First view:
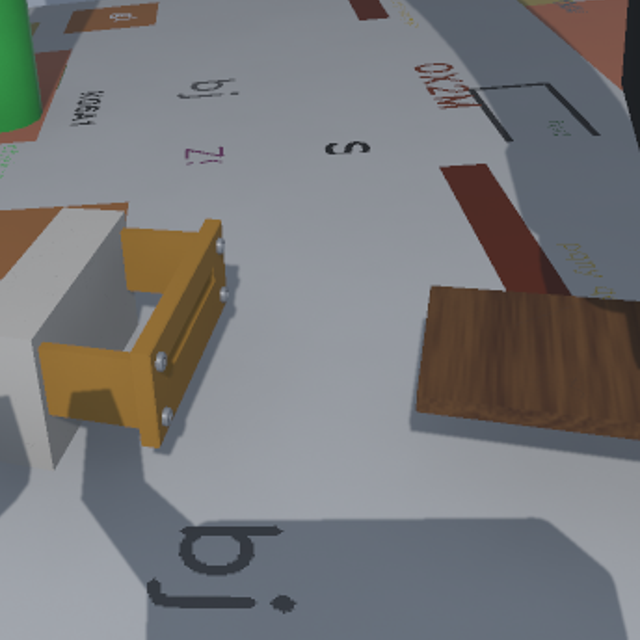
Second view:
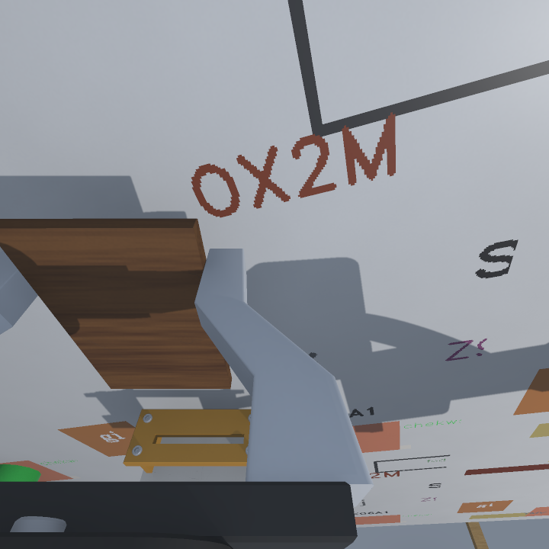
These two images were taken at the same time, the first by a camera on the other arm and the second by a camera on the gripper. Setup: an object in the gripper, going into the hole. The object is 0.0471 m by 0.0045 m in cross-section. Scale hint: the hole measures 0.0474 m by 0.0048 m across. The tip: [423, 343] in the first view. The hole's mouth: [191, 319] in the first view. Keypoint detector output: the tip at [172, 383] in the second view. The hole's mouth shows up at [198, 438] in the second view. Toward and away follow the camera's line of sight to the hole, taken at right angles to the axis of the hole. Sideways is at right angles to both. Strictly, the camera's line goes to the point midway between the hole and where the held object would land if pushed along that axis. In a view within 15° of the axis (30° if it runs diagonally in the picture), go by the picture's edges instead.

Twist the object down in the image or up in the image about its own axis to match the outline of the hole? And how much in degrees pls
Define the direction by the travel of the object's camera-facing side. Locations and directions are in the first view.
0°
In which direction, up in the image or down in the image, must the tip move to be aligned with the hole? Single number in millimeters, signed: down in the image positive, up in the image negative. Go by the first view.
-0.1
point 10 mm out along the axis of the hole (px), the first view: [229, 323]
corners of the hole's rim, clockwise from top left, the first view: [213, 266], [214, 281], [166, 380], [164, 363]
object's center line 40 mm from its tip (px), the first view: [617, 362]
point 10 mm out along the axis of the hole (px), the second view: [195, 431]
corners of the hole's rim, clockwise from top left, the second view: [155, 434], [244, 434], [243, 443], [152, 443]
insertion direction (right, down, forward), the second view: [0.00, 0.74, 0.67]
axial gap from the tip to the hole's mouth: 57.0 mm
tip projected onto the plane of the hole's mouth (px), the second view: [198, 438]
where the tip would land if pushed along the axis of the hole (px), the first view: [191, 319]
